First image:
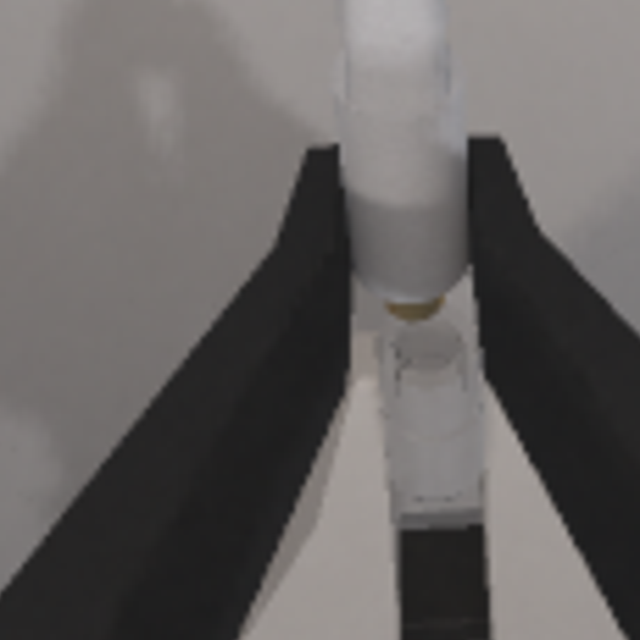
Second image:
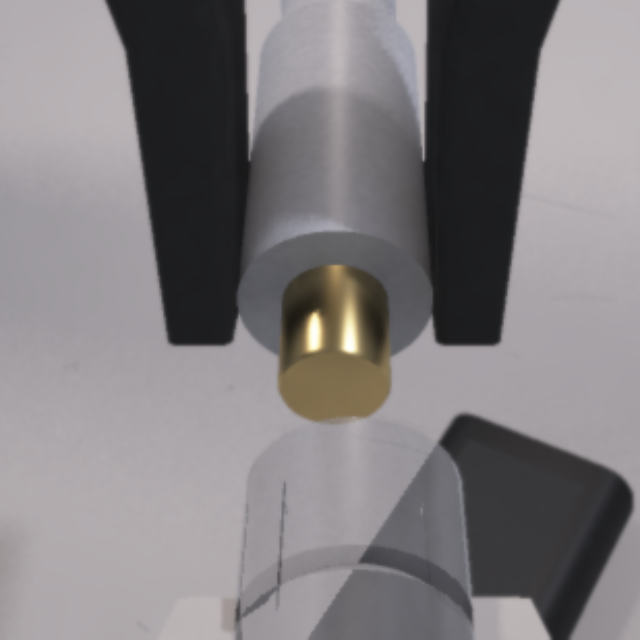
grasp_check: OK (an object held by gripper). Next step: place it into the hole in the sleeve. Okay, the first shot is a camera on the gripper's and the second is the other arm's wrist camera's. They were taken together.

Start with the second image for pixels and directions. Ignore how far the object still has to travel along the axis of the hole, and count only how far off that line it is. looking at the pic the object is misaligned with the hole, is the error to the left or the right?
to the left

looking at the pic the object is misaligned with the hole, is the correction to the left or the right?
to the right

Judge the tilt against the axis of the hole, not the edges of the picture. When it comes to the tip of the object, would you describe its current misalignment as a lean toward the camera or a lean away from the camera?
Away

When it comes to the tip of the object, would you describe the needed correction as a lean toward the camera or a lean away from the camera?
Toward

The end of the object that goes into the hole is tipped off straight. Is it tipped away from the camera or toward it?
away
